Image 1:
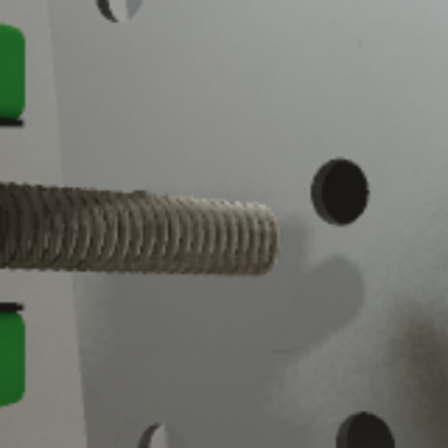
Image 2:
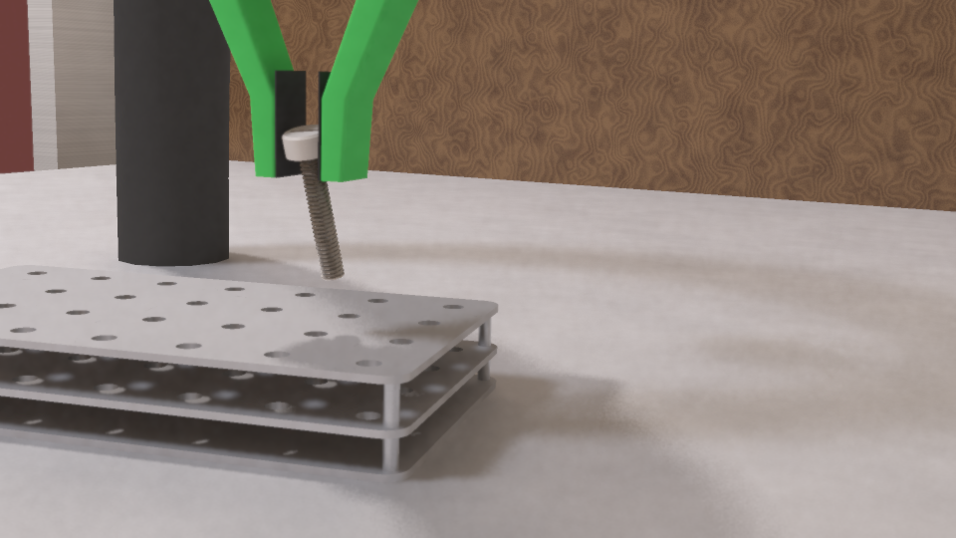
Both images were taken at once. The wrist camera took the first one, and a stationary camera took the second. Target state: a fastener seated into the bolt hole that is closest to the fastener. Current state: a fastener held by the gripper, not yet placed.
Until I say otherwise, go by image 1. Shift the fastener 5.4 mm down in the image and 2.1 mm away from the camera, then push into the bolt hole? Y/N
No. That move goes the wrong way. Tilt the fastener's back end 3° down in the image and 15° towards the camera, pivoting on its leading end. Shift the fastener 5.4 mm up in the image and 2.1 mm away from the camera. Then slide it straight in.
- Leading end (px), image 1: (259, 240)
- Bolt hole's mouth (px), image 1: (339, 192)
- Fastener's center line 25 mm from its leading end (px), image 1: (52, 228)
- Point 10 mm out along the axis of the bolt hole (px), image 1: (294, 191)
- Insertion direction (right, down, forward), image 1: [0.46, 0.00, 0.89]
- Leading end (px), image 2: (333, 276)
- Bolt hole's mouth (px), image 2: (315, 333)
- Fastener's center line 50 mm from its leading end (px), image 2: (305, 133)
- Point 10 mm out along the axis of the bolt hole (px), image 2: (315, 304)
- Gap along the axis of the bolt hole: 20.0 mm
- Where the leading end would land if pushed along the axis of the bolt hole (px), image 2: (333, 334)
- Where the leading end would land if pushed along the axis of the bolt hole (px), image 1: (354, 237)
